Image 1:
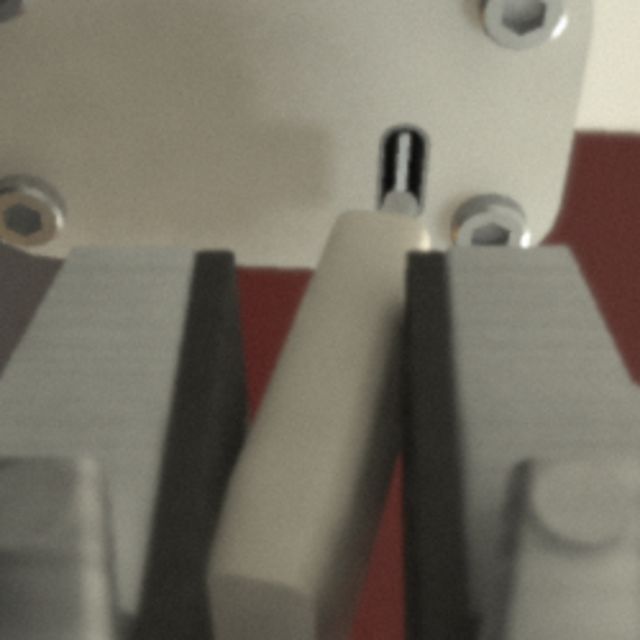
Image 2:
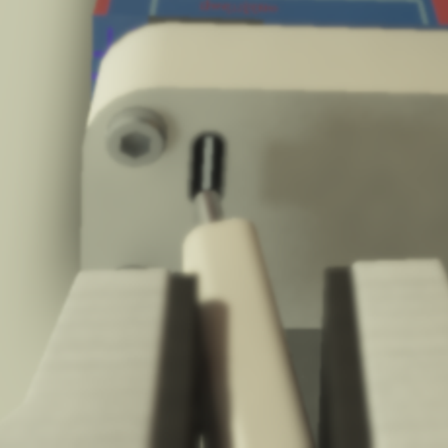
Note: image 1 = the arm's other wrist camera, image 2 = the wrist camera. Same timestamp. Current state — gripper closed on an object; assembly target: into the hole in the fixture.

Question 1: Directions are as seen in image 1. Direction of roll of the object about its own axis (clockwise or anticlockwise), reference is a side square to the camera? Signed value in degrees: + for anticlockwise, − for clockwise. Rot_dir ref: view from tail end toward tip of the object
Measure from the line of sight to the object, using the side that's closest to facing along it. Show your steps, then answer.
Across its tip, its midline runs from [384, 231] to [417, 236]
Square to the camera, that would run from [385, 228] to [417, 239]
So it's rolled about 13° anticlockwise
Final answer: 13
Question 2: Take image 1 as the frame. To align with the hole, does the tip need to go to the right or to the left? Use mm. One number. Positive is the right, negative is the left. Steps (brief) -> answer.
Tip at [401, 233], hole at [402, 175]
Gap along the axis ≈ 7.3 mm
Pushed straight in, it lands at [399, 175]
Its miss has a component of 3.0 px to the left
Scale that way ≈ 12.67 px/mm
Offset = 3.0 / 12.67 = 0.2 mm
Final answer: 0.2
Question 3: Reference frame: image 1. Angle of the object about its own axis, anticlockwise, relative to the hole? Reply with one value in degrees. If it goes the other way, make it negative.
3
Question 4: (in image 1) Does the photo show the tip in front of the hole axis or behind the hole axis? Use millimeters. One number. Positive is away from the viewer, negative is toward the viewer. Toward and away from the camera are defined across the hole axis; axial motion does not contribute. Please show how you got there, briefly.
Image 1: tip at [401, 233], hole at [402, 175]
Image 2: tip at [206, 222], hole at [207, 169]
Let g be the gap along the axis, d the offset away from image 1's camera, and s the offset to the right in image 1
s ≈ -0.2 mm
In image 1 it looks 4.3 mm out along the axis: 0.59 g + 0.8 d = 4.3
In image 2 it looks 4.7 mm out along the axis: 0.66 g - 0.75 d + 0.07 s = 4.7
Solving: g = 7.2 mm, d = 0.1 mm
Final answer: 0.1
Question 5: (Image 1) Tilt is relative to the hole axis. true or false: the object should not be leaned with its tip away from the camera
true
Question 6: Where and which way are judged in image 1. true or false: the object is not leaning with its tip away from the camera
false
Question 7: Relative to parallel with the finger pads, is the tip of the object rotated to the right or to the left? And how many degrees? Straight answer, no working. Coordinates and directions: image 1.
Right, 12 deg
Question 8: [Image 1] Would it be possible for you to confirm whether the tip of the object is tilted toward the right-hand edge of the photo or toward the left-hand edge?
It is tilted toward the right-hand edge.
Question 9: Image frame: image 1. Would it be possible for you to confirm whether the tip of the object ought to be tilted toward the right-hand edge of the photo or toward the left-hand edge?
It ought to be tilted toward the left-hand edge.
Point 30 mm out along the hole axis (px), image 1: [412, 469]
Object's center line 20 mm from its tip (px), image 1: [339, 423]
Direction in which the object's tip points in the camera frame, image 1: [0.21, -0.62, 0.75]
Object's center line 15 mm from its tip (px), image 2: [236, 359]
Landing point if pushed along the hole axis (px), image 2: [209, 169]
